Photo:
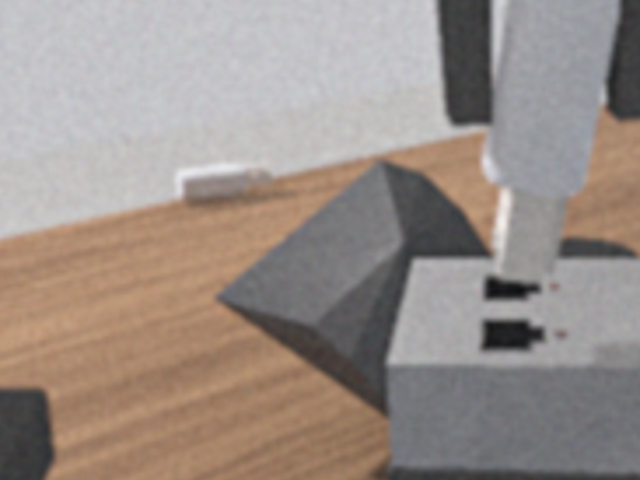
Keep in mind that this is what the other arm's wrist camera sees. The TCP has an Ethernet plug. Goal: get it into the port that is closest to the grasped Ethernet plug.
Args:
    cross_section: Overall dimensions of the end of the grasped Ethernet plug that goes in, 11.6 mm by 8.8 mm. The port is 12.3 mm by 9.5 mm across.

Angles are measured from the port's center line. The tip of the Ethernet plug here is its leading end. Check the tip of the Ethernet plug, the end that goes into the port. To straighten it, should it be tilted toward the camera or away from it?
Toward the camera
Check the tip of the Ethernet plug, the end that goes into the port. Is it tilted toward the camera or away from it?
Away from it
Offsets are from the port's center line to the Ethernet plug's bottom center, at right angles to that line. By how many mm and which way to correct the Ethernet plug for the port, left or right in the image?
1.7 mm left
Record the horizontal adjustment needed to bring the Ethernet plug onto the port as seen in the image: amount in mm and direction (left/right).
1.7 mm left
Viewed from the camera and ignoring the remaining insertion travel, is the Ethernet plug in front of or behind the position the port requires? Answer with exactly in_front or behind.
in_front
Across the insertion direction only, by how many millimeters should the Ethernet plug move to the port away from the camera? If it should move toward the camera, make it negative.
+2.8 mm
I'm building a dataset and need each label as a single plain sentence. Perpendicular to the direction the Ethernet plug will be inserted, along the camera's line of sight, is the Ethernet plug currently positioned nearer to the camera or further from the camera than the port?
It is positioned nearer to the camera.
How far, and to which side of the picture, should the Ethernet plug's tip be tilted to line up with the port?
9° to the right
